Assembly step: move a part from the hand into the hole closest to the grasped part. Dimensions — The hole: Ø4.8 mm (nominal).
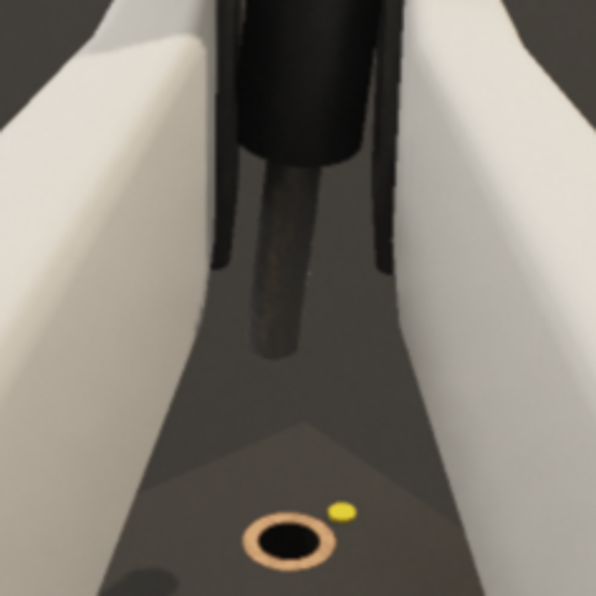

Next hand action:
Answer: Swing the part's top 5 degrees left and 5 degrees away from the camera, pivoting on its lower end. Shift the part 2 mm right and 4 mm towards the camera. Then guide it straight in.
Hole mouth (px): [289, 541]
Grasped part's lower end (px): [272, 348]
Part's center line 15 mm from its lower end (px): [293, 172]
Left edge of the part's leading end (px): [253, 346]
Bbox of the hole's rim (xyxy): [256, 522, 321, 561]
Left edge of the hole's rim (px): [256, 540]
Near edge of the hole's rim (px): [288, 561]
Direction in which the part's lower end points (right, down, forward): [-0.11, 0.90, 0.42]
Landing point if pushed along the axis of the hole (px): [268, 507]
